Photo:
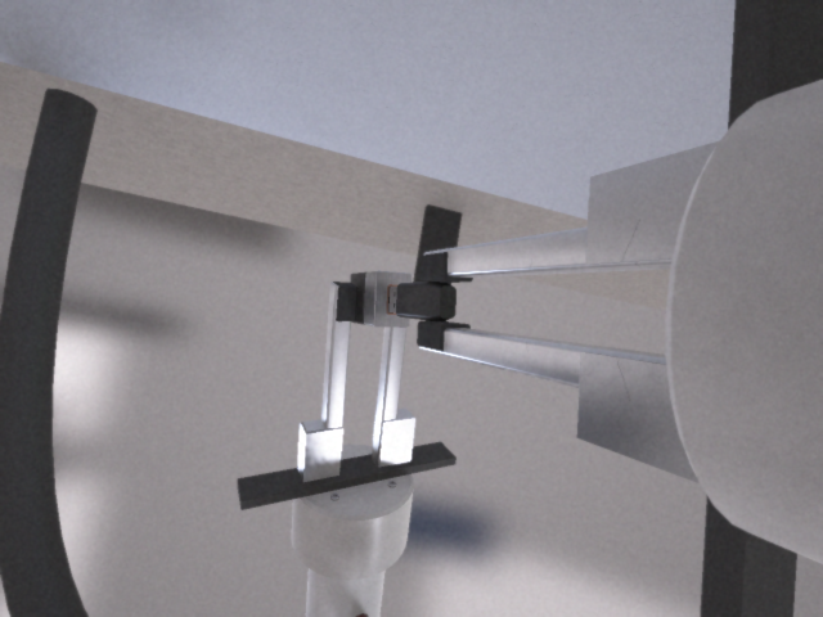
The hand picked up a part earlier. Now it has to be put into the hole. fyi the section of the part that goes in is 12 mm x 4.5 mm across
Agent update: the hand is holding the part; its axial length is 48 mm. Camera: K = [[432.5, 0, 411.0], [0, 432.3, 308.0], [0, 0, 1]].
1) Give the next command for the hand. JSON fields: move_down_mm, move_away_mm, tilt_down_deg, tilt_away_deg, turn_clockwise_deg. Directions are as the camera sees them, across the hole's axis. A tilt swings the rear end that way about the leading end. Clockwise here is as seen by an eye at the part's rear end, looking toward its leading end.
{"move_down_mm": 0.0, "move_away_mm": 0.0, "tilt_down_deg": 0, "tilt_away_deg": 0, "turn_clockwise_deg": 0}
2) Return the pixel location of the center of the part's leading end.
[393, 299]
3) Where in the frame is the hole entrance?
[393, 299]
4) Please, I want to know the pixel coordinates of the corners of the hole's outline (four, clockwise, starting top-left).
[389, 286], [398, 286], [397, 313], [387, 312]
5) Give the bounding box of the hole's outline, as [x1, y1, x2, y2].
[387, 286, 398, 313]
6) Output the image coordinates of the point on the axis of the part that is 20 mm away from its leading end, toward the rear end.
[413, 300]
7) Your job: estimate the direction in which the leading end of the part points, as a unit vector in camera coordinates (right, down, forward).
[-0.47, -0.04, 0.88]
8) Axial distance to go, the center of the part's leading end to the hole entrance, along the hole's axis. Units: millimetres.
0 mm
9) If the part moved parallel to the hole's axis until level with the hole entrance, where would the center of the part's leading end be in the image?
[393, 299]
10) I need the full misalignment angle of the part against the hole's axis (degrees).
0
